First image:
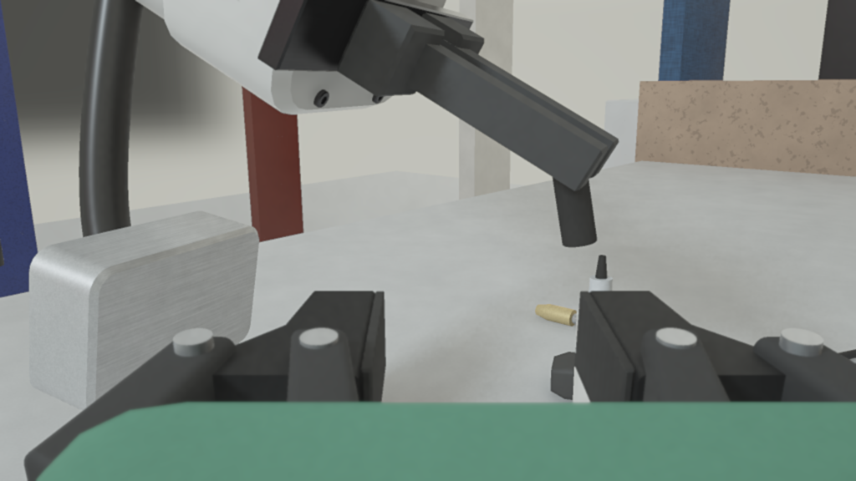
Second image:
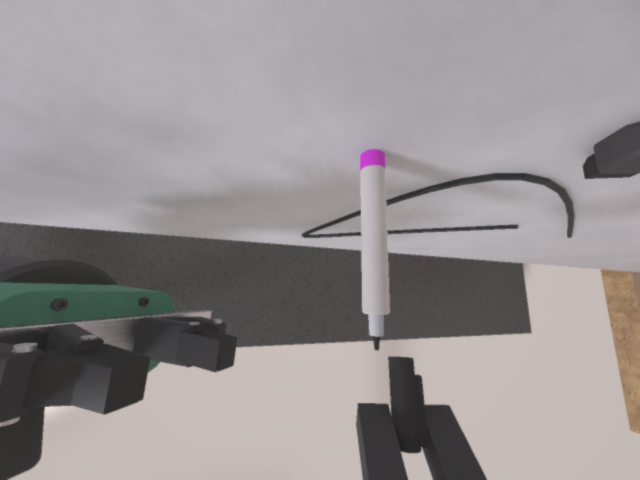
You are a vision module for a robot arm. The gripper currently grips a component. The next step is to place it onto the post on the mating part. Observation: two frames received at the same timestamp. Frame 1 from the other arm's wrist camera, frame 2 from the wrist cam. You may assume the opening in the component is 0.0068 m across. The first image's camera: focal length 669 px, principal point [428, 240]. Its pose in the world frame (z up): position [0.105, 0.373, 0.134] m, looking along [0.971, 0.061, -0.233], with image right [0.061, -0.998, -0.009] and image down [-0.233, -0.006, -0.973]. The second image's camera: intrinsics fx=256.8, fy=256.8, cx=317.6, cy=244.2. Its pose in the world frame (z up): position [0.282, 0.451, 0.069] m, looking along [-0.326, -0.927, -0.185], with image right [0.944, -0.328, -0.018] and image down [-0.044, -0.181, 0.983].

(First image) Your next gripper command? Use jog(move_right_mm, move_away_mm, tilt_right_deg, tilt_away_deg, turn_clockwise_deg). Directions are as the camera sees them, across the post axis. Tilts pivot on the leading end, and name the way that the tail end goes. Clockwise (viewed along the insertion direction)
jog(5.7, -8.3, 10, -1, 0)
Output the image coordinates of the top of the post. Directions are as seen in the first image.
[602, 255]
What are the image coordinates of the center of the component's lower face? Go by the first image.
[579, 243]
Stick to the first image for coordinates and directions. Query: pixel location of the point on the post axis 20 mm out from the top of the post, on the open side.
[606, 175]
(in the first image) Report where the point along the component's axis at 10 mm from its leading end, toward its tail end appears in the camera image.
[574, 206]
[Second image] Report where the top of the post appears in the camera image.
[376, 350]
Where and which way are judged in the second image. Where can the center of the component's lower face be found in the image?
[400, 357]
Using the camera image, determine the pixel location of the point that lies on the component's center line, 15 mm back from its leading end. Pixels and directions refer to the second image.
[403, 403]
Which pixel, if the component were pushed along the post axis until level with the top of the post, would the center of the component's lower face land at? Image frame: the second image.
[400, 354]
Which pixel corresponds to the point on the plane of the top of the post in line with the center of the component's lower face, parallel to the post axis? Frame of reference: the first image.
[579, 246]
